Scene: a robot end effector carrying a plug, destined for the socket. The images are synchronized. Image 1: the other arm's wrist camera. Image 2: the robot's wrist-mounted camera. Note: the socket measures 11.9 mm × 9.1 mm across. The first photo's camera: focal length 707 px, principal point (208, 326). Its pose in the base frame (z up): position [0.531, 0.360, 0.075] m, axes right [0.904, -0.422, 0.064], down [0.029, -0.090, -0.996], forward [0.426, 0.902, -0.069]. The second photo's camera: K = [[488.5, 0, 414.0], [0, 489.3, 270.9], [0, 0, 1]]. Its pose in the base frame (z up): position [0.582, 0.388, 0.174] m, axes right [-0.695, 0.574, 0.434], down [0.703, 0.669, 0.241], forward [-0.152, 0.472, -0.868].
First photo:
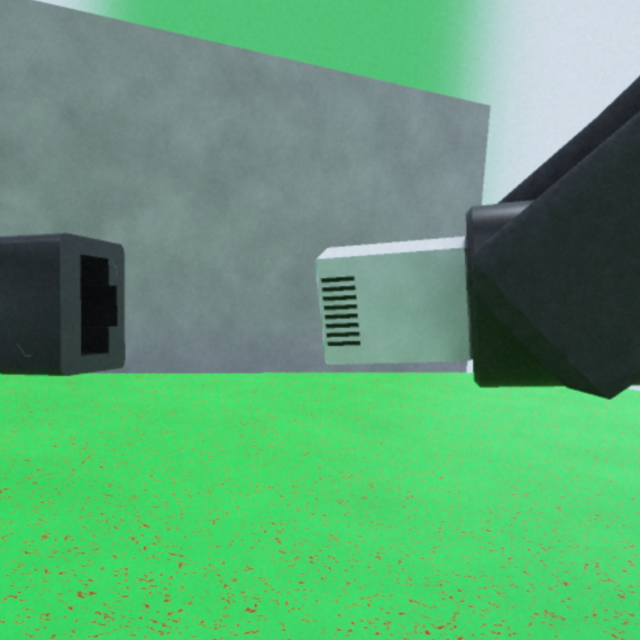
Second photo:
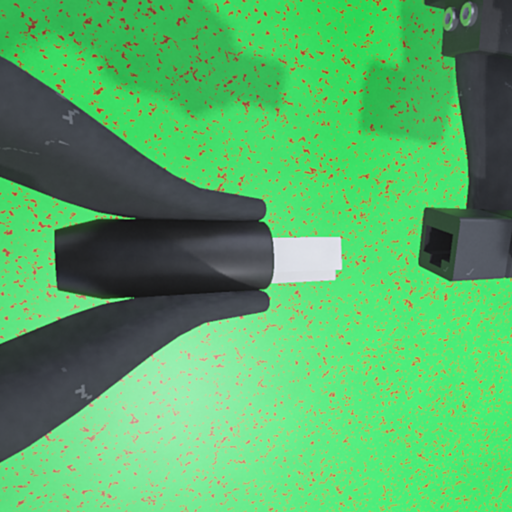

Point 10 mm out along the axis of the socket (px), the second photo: (402, 243)
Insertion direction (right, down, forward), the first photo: [-0.94, 0.00, 0.35]
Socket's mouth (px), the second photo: (437, 243)
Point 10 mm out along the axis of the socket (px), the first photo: (171, 304)
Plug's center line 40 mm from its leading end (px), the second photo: (114, 259)
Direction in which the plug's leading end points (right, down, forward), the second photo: [0.83, -0.04, 0.55]
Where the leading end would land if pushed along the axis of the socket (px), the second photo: (436, 252)
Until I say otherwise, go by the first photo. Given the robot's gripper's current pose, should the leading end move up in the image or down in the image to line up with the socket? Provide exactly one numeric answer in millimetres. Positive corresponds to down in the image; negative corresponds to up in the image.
0
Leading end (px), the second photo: (330, 254)
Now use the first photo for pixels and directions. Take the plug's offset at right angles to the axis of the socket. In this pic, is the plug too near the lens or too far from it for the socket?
Too far
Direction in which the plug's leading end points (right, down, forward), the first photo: [-0.93, 0.04, 0.36]
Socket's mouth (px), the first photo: (95, 305)
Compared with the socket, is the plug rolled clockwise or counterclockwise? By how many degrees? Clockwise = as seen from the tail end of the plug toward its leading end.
Counterclockwise, 15 degrees
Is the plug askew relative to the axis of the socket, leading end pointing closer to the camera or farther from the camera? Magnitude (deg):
0 degrees
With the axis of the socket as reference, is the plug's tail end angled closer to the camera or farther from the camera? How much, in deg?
0 degrees
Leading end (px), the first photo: (325, 305)
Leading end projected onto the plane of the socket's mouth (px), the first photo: (104, 307)
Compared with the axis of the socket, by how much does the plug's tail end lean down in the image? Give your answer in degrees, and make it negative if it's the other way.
-3
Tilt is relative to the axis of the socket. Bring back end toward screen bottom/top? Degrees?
Toward screen bottom, 3°
